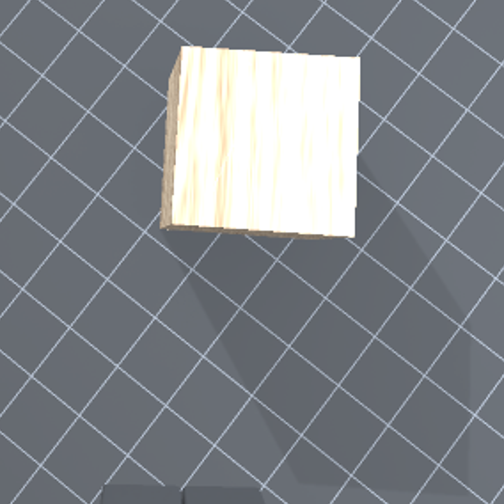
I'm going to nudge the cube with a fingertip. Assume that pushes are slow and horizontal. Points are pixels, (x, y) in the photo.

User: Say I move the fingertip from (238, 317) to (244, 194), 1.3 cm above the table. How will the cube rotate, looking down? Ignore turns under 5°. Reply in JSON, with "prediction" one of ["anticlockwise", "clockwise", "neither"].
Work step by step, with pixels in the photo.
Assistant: In the photo, it goes mostly up.
The center of mass is at (252, 150). Projected to the push's height, it's at (246, 154).
The push's line passes through the center of mass.
Pushing up, through the center of mass, slides it with almost no turn.
Answer: {"prediction": "neither"}
